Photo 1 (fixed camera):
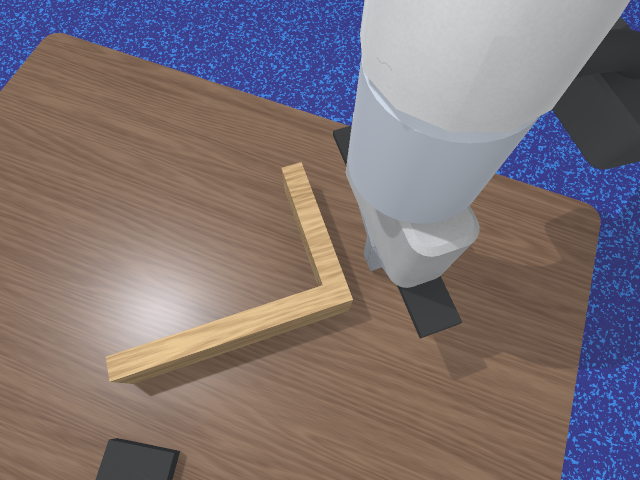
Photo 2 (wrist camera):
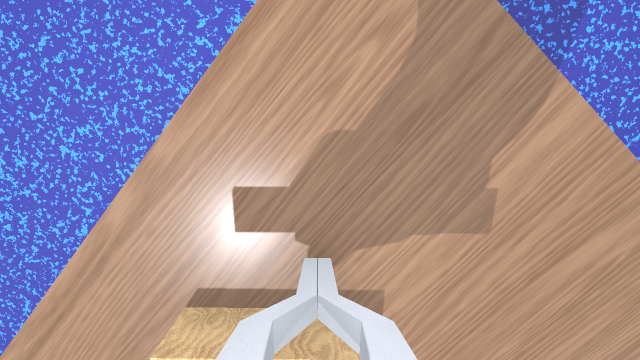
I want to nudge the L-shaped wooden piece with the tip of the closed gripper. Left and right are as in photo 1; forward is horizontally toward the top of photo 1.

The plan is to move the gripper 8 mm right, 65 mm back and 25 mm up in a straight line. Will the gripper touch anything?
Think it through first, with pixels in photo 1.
Path of the gripper's tip: (374, 259) to (398, 349)
Height above the table: 5 mm to 30 mm
Nothing is in the way.
Answer: No.
